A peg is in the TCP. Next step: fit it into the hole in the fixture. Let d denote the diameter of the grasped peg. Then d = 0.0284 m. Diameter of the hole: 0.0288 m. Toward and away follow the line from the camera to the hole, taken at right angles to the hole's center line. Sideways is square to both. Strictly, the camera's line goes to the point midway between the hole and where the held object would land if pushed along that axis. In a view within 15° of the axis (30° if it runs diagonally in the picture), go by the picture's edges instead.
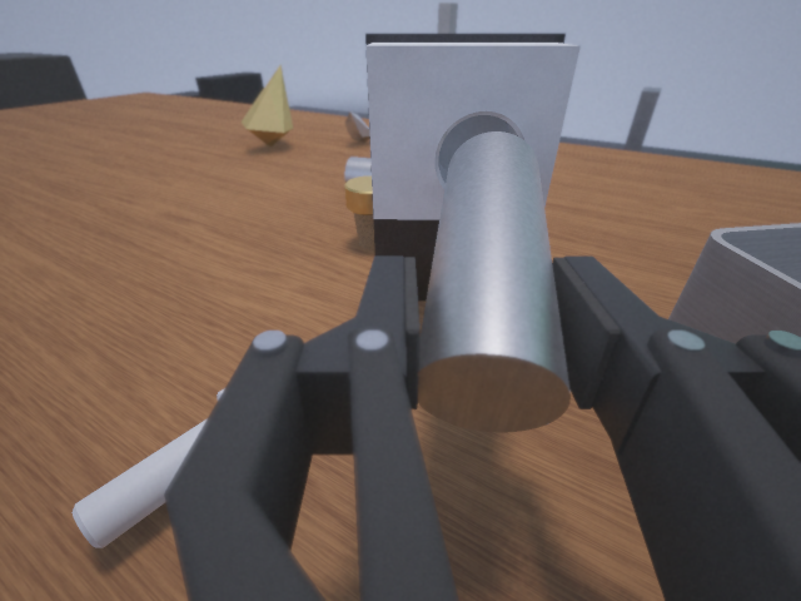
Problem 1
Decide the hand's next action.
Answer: Swing the peg's rear end 13° right and 6° to the near side, pivoting on its tip. Shift the peg 1.3 mm left and 1.7 mm to the near side. Then slide it straight in.
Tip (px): (491,175)
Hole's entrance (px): (480,160)
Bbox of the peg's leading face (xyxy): [447, 131, 538, 212]
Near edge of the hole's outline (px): (461,122)
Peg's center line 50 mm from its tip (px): (489,285)
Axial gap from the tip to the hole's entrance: 13.5 mm
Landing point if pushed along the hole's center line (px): (485,162)
